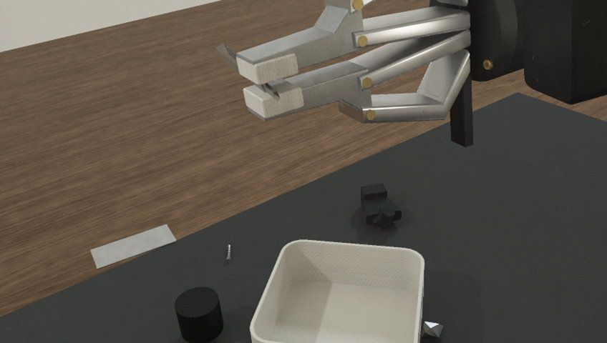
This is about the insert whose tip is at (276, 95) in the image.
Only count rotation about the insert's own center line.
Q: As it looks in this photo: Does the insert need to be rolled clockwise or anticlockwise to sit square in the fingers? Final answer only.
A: Clockwise
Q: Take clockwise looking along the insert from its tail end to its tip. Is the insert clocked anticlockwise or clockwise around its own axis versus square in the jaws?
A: Clockwise
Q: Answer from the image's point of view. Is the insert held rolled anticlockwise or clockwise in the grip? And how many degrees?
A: 17 degrees anticlockwise
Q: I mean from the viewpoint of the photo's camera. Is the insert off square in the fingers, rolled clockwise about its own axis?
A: No
